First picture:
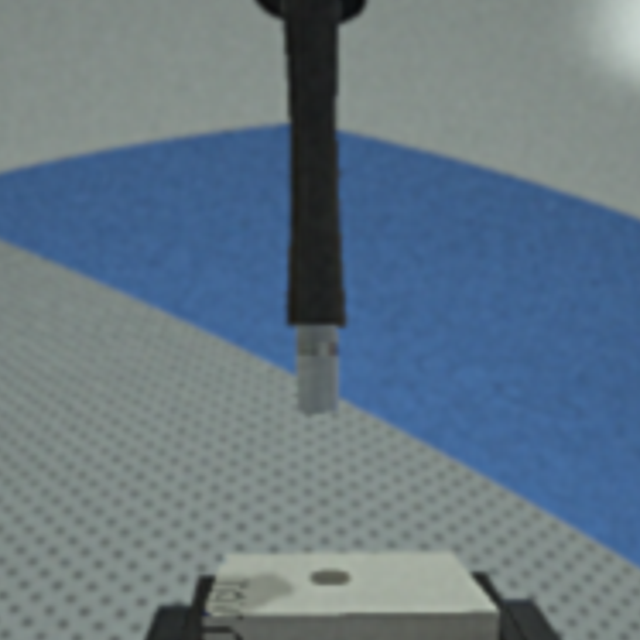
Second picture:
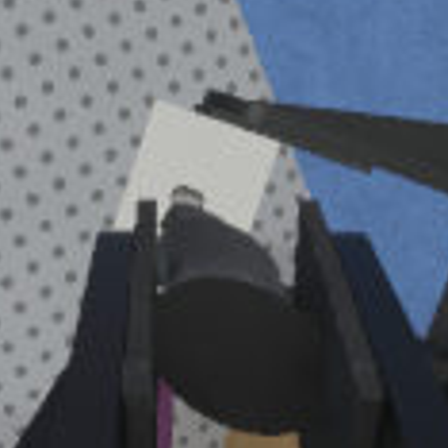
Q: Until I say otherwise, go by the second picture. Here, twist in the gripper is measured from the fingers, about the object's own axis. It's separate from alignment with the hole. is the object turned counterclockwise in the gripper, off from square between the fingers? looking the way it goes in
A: no

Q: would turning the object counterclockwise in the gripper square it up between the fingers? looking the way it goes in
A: yes

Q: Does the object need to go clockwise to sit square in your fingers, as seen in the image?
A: No

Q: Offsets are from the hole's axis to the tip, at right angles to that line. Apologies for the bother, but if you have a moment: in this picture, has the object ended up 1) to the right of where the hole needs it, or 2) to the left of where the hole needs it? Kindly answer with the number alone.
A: 1

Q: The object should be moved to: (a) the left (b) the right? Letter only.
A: a

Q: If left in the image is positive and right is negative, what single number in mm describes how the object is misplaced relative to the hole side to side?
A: -3 mm

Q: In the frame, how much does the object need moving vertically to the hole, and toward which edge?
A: 2 mm, toward the top edge

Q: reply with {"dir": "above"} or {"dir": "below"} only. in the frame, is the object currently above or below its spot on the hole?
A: {"dir": "below"}
